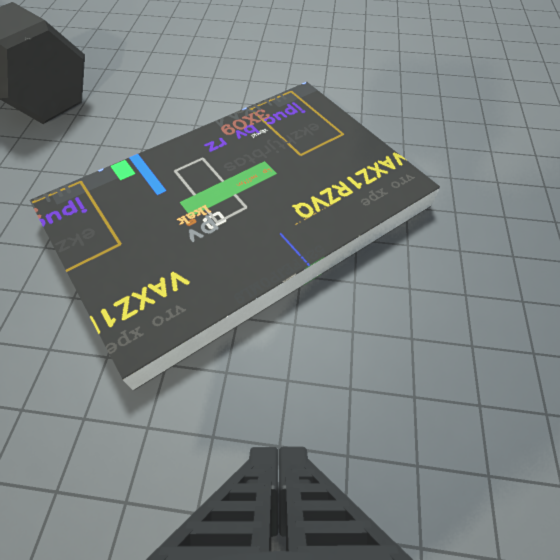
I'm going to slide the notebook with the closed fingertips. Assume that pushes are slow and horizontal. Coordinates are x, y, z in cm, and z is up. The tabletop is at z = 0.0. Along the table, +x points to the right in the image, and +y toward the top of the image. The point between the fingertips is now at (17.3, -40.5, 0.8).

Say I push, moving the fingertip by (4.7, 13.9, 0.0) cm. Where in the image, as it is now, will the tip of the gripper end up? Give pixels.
(377, 151)

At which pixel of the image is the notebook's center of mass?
(238, 203)

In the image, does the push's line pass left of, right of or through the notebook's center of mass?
Right of it

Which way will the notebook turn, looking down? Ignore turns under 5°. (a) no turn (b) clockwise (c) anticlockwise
c
